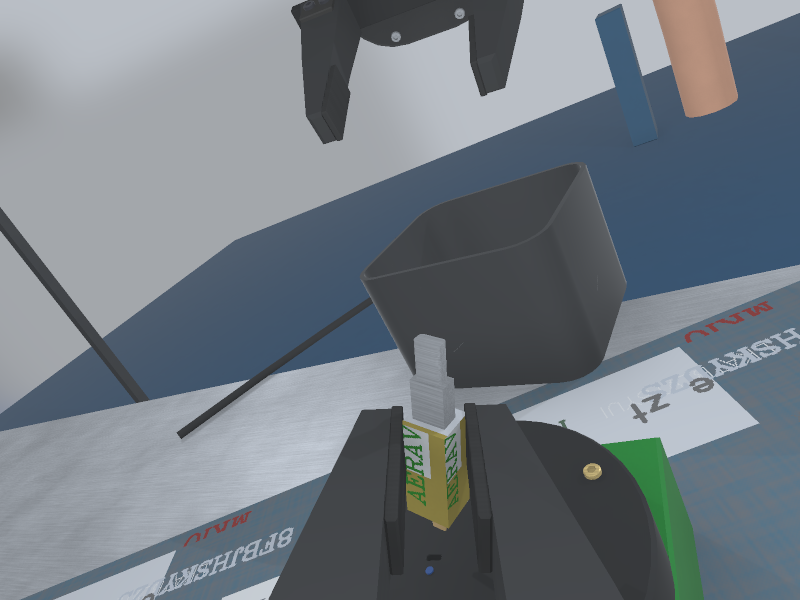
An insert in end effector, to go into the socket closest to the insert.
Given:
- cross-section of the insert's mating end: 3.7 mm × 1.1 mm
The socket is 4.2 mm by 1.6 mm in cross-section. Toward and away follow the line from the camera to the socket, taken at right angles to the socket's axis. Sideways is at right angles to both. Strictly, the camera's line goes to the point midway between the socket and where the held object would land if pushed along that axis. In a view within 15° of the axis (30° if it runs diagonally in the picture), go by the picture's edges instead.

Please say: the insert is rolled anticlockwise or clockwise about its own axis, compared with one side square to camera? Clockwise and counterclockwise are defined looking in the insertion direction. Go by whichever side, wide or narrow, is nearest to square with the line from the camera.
Clockwise
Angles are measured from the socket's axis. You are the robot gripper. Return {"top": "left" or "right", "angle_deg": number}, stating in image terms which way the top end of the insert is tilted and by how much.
{"top": "right", "angle_deg": 19}
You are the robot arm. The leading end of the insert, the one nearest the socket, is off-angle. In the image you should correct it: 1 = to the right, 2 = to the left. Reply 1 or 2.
1
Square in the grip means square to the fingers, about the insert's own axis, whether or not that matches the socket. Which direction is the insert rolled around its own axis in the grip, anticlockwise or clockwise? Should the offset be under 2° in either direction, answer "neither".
Clockwise
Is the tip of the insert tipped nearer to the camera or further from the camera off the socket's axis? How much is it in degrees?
11° further
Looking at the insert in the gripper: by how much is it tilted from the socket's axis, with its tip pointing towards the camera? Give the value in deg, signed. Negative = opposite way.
-11
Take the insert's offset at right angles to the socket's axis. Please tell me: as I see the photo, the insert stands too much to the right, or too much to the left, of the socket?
Too much to the right
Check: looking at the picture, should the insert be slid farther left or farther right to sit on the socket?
Farther left
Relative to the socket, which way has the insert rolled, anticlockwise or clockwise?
Clockwise
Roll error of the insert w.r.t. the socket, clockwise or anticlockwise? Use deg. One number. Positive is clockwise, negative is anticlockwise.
15
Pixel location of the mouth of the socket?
(433, 557)
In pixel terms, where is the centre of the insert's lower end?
(440, 527)
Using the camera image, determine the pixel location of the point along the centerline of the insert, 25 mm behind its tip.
(435, 445)
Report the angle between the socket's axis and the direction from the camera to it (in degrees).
46
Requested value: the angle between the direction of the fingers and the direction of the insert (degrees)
90
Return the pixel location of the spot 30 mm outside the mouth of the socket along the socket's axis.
(379, 469)
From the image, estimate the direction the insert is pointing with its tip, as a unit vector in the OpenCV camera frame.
[0.07, 0.90, 0.43]
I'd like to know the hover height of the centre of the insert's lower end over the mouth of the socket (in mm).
8
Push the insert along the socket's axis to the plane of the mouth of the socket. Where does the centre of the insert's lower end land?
(453, 548)
